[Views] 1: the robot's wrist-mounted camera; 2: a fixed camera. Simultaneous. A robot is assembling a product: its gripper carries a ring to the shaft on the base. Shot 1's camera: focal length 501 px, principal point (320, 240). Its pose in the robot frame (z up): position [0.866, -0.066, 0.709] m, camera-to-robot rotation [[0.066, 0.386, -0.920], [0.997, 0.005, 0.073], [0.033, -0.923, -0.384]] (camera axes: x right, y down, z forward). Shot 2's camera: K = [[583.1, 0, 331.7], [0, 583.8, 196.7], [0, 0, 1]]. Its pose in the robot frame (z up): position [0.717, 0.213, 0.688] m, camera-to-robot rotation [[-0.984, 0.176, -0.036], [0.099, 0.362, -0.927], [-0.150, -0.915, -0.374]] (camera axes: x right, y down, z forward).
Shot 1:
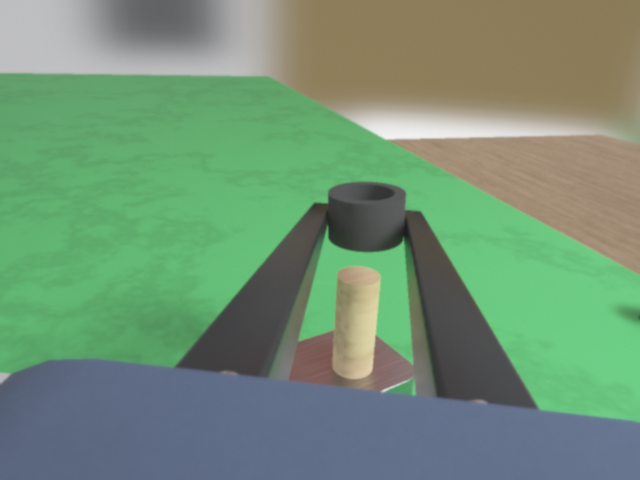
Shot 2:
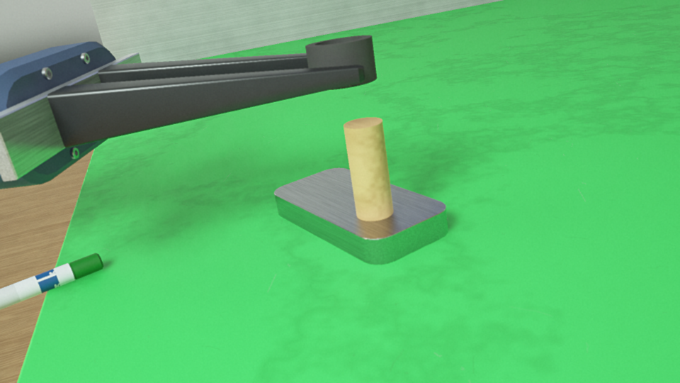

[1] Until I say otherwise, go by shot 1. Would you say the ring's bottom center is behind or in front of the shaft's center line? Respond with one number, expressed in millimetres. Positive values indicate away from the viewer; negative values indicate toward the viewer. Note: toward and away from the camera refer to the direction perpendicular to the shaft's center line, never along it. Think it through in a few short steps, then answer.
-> Shot 1: bottom at (365, 237), shaft at (358, 275)
Shot 2: bottom at (344, 83), shaft at (362, 122)
Let g be the gap along the axis, d the offset away from shot 1's camera, and s the offset to the right in shot 1
s ≈ 1.6 mm
In shot 1 it looks 14.4 mm out along the axis: 0.9 g + 0.44 d = 14.4
In shot 2 it looks -5.6 mm across the axis (right is positive): 1.0 d - 0.06 s = -5.6
Solving: g = 18.7 mm, d = -5.5 mm
Answer: -5.5
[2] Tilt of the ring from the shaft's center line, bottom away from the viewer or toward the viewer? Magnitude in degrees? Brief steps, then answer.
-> If it were straight, the ring would be seen about 68° from end-on
It's seen about 68° from end-on
Its rear end leans 68 - 68 = 0°
Answer: 0°
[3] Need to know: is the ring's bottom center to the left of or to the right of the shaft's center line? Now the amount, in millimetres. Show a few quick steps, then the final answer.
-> Bottom at (365, 237), shaft at (358, 275)
Gap along the axis ≈ 18.8 mm
Pushed straight on, it lands at (362, 282)
Its miss has a component of 4.0 px to the right
Scale that way ≈ 2.54 px/mm
Offset = 4.0 / 2.54 = 1.6 mm
Answer: right, 1.6 mm
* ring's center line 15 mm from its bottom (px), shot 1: (366, 199)
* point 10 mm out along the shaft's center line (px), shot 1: (360, 252)
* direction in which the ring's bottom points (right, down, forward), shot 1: [0.01, 0.92, 0.38]
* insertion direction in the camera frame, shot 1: [-0.03, 0.92, 0.38]
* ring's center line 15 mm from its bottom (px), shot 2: (339, 47)
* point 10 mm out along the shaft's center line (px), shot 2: (359, 100)
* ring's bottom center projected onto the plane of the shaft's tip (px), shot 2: (350, 125)
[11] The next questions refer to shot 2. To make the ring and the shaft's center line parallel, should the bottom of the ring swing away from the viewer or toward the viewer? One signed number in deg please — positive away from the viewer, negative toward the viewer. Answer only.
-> 2
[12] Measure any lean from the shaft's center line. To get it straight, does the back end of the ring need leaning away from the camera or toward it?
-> Toward the camera
